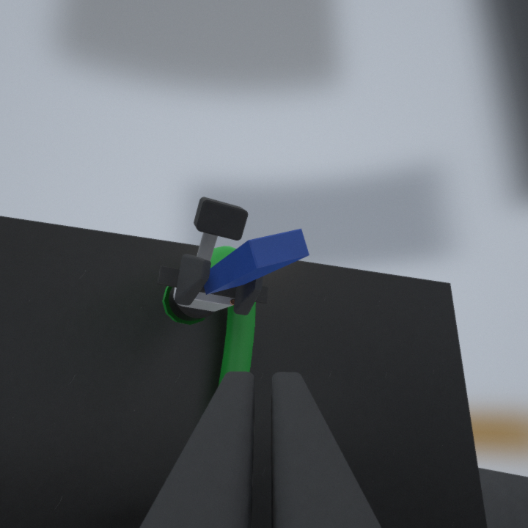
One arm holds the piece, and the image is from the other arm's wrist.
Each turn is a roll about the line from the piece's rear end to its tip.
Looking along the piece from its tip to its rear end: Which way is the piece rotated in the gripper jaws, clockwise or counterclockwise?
counterclockwise
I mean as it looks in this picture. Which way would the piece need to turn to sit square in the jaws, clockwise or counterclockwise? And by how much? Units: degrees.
25 degrees clockwise
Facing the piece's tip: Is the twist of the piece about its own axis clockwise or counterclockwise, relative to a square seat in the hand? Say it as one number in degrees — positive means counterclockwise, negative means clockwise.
25
